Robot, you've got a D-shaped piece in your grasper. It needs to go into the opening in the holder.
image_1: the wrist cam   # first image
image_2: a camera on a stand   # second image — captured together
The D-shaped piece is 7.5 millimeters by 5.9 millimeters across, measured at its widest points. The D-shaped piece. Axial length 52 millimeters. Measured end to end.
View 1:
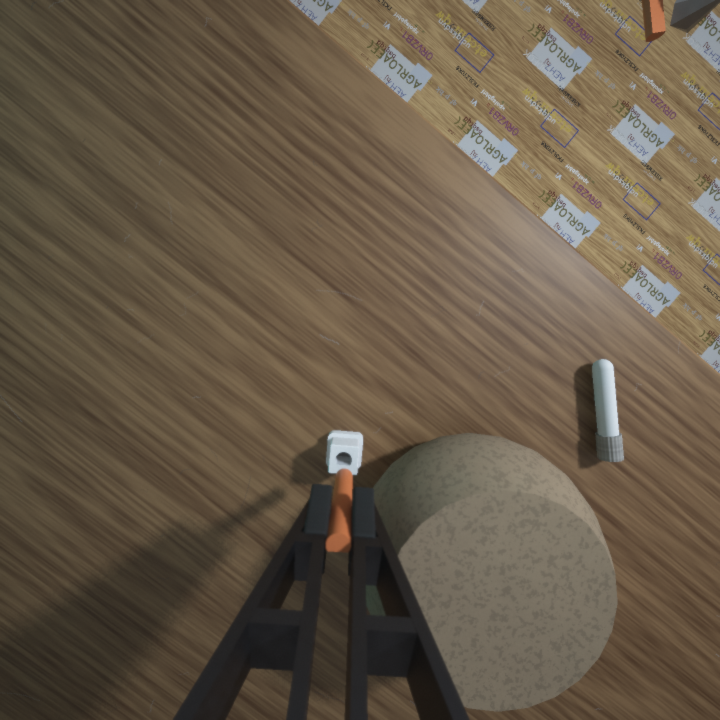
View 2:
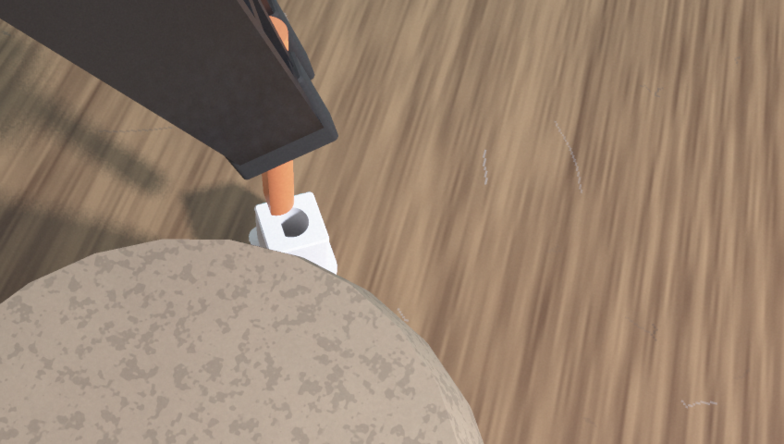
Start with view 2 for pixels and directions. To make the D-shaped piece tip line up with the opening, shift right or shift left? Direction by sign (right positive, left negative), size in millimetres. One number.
2.9
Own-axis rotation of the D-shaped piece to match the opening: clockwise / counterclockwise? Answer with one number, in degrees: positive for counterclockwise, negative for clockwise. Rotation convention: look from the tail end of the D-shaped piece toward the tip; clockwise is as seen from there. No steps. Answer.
0
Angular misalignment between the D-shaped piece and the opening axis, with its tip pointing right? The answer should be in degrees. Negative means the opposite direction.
0
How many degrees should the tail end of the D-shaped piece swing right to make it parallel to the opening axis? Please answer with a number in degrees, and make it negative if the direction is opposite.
0
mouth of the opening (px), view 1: (343, 460)
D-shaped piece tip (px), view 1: (344, 476)
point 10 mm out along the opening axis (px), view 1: (342, 468)
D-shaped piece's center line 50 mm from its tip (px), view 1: (338, 541)
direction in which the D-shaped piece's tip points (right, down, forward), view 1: [-0.01, -0.08, 1.00]
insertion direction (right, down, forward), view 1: [-0.01, -0.08, 1.00]
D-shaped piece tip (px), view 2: (276, 200)
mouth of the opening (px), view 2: (291, 222)
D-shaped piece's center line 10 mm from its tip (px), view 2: (274, 174)
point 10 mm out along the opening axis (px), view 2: (290, 198)
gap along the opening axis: 11.6 mm
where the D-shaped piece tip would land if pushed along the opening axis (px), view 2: (278, 228)
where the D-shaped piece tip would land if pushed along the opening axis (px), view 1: (344, 466)
